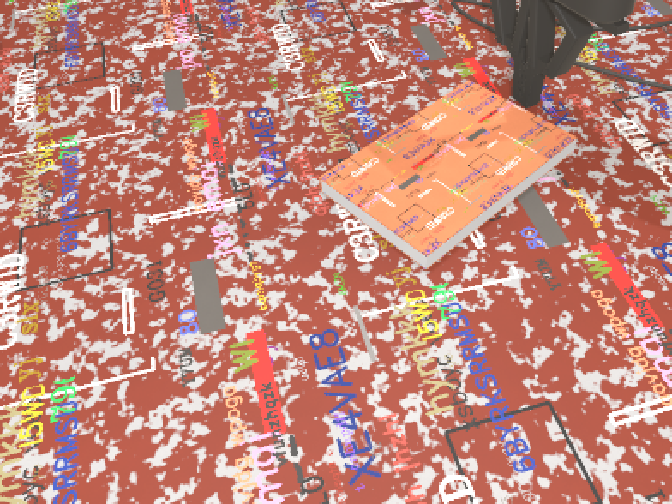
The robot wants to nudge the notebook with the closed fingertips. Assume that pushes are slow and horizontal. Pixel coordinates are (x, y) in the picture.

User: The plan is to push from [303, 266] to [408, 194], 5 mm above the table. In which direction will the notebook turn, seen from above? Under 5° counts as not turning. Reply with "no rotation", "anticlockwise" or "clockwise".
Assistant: no rotation
